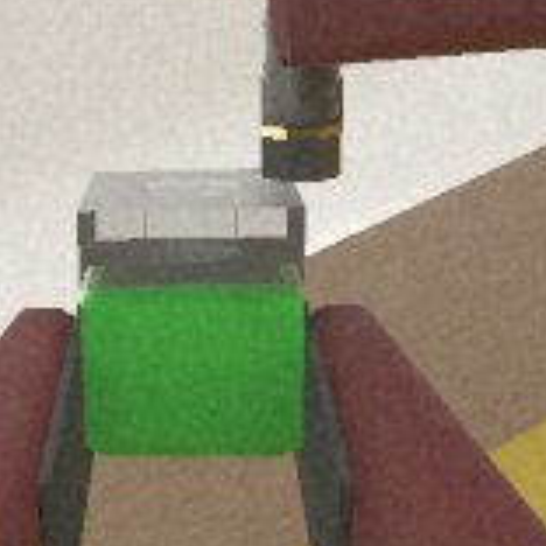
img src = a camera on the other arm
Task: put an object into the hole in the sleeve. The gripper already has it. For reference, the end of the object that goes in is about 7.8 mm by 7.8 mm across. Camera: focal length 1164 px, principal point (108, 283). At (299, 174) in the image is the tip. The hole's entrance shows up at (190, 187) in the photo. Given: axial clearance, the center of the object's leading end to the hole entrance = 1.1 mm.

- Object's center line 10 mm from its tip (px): (301, 73)
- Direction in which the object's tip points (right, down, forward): [0.04, 0.95, 0.31]
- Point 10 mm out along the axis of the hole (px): (188, 87)
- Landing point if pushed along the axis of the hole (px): (299, 184)
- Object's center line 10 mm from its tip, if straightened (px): (301, 72)
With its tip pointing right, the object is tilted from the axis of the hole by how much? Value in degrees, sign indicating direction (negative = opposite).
0.1
